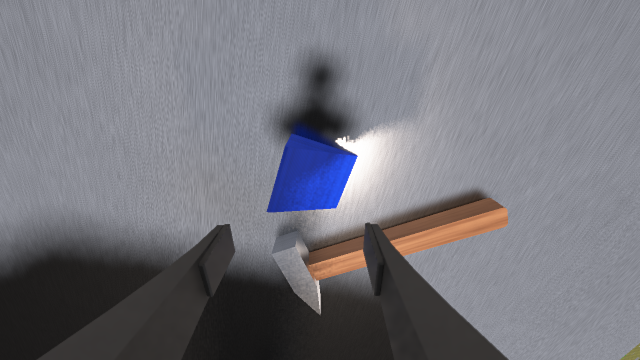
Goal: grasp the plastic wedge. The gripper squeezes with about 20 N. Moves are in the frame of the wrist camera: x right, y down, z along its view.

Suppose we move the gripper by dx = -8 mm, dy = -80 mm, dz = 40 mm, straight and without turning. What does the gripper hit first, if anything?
Nothing

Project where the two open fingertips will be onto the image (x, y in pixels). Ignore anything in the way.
(244, 86) and (336, 85)
